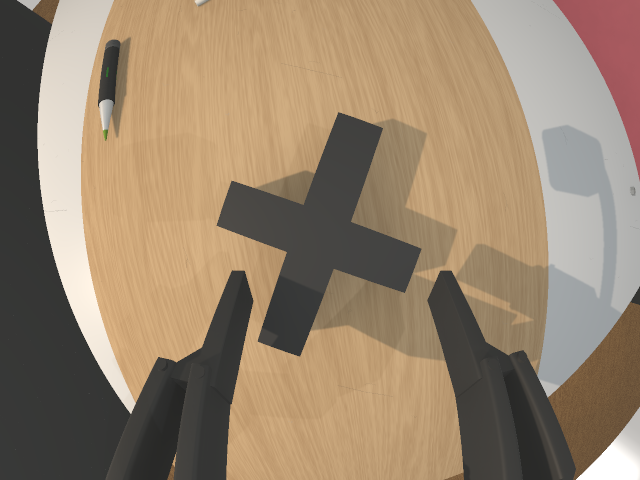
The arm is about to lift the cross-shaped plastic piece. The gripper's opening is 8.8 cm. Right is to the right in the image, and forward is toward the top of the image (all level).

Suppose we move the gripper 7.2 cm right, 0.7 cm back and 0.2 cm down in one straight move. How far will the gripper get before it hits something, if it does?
About 0.7 cm

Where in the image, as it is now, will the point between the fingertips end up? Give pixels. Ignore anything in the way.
(476, 294)

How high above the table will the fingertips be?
2.9 cm

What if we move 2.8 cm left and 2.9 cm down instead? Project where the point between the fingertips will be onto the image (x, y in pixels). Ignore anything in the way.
(291, 276)

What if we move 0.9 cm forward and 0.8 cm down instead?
(342, 266)
